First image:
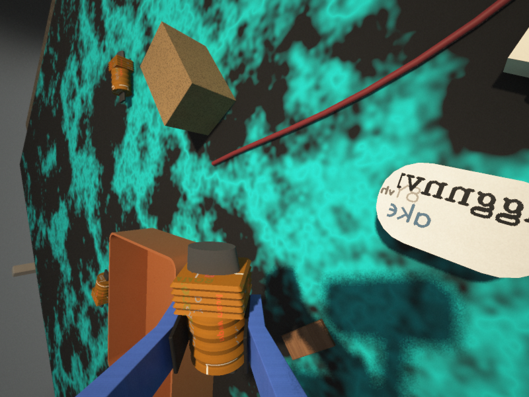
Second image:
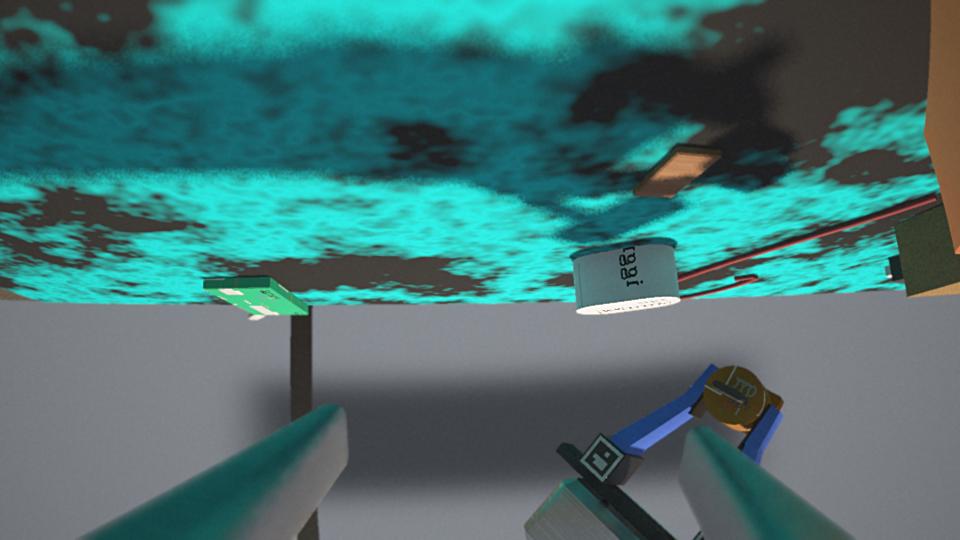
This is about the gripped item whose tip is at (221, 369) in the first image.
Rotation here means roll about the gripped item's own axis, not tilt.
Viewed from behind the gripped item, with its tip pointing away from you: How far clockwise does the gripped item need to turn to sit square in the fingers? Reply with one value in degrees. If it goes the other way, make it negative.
-7
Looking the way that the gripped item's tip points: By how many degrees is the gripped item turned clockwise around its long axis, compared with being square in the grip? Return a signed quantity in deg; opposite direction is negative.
7
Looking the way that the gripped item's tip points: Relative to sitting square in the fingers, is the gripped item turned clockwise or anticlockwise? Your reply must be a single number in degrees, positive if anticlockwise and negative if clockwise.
-7
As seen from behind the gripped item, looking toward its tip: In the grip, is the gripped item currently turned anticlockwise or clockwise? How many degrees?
7° clockwise
